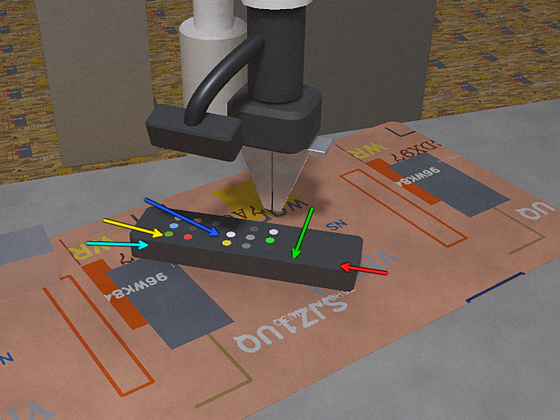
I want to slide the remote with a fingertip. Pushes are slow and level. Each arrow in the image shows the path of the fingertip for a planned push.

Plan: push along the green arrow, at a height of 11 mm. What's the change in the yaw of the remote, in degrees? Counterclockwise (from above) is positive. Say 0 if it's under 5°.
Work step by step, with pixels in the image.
The push goes from (312, 208) to (294, 256).
In the image, it goes mostly down.
The center of mass is at (245, 246).
The push's line passes right of the center of mass.
Pushing down, right of the center of mass, turns it clockwise.
Answer: -18
